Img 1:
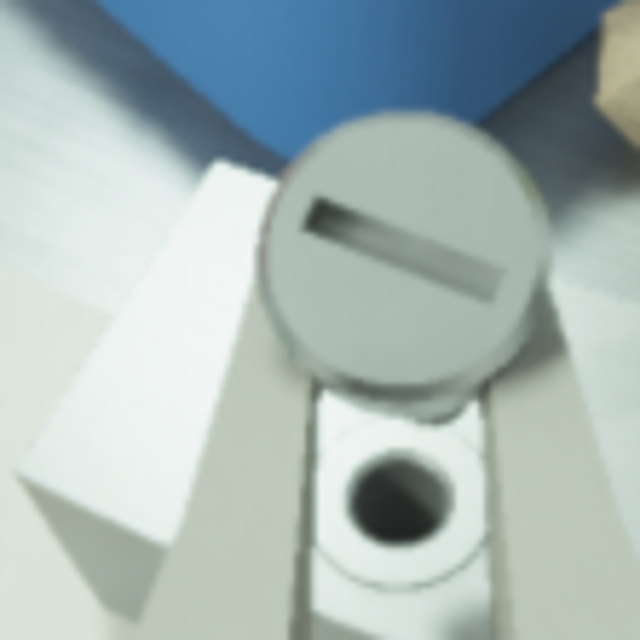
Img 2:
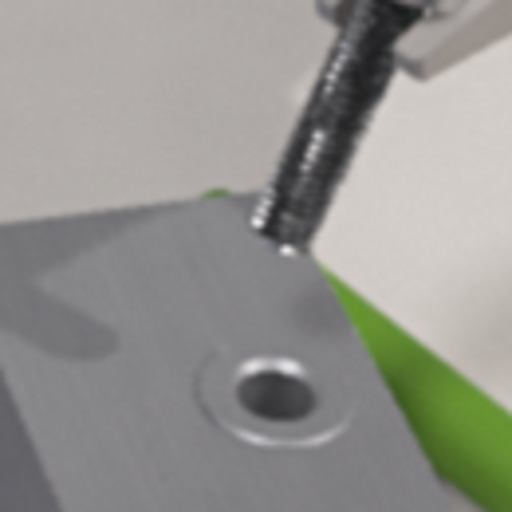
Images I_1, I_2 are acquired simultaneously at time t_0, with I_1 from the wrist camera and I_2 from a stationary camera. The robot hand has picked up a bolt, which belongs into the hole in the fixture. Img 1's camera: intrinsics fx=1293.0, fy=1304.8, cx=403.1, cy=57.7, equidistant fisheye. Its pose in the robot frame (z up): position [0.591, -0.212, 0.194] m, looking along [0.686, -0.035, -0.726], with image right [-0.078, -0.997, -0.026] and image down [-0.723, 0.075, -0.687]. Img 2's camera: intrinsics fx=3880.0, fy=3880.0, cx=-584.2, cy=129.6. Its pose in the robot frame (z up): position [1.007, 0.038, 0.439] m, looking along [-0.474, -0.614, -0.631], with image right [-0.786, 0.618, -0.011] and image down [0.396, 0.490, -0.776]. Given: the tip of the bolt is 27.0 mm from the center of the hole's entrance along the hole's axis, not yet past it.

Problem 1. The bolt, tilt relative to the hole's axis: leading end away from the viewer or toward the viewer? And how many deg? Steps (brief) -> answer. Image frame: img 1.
Leading end at [429, 382]
50 mm back along its center line: [404, 258]
If it were straight, that would be at [422, 31]
The difference has a component of 196.9 px toward the viewer
At about 11.5 px/mm, that's 196.9 / 11.5 = 17.1 mm
Its top leans asin(17.1 / 50) = 20° that way, so its leading end points away from the viewer
Answer: 20° away
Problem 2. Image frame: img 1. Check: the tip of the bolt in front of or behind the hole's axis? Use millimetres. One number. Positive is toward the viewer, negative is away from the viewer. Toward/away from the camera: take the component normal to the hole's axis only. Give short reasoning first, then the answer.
Img 1: leading end at [429, 382], hole at [399, 498]
Img 2: leading end at [278, 237], hole at [276, 390]
Let g be the gap along the axis, d the offset away from img 1's camera, and s the offset to the right in img 1
s ≈ 3.9 mm
In img 1 it looks 11.5 mm out along the axis: 0.41 g + 0.91 d - 0.03 s = 11.5
In img 2 it looks 21.3 mm out along the axis: 0.74 g - 0.53 d + 0.41 s = 21.3
Solving: g = 27.0 mm, d = 0.6 mm
Answer: -0.6
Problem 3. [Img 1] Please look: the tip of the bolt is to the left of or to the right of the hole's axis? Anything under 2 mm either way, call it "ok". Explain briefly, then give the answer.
Leading end at [429, 382], hole at [399, 498]
Gap along the axis ≈ 27.0 mm
Pushed straight in, it lands at [431, 491]
Its miss has a component of 32.7 px to the right
Scale that way ≈ 8.44 px/mm
Offset = 32.7 / 8.44 = 3.9 mm
Answer: Right
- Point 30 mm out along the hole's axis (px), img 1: [390, 374]
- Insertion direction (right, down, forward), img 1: [0.03, 0.69, 0.73]
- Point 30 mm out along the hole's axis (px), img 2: [304, 233]
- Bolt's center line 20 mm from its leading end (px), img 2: [334, 119]
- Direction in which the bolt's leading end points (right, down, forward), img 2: [-0.29, 0.84, 0.46]
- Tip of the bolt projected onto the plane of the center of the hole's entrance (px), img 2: [254, 377]
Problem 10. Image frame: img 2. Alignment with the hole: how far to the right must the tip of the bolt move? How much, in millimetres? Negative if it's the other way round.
3.4
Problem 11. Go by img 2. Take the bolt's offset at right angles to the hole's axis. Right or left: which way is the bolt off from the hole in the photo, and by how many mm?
Left, 3.4 mm
